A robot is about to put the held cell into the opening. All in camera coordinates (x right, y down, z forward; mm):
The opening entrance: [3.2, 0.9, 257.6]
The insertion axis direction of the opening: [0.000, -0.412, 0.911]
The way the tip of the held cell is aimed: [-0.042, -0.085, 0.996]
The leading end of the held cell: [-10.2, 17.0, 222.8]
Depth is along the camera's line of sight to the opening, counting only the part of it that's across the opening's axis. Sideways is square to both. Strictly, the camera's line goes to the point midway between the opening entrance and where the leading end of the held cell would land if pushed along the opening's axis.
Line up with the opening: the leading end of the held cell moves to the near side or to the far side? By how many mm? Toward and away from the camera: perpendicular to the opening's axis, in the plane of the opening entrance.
near side, 1 mm

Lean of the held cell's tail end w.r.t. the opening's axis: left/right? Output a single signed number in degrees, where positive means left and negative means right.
-2

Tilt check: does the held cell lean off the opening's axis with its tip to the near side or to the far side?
far side

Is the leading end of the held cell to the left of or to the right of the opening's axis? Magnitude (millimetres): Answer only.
left, 13 mm
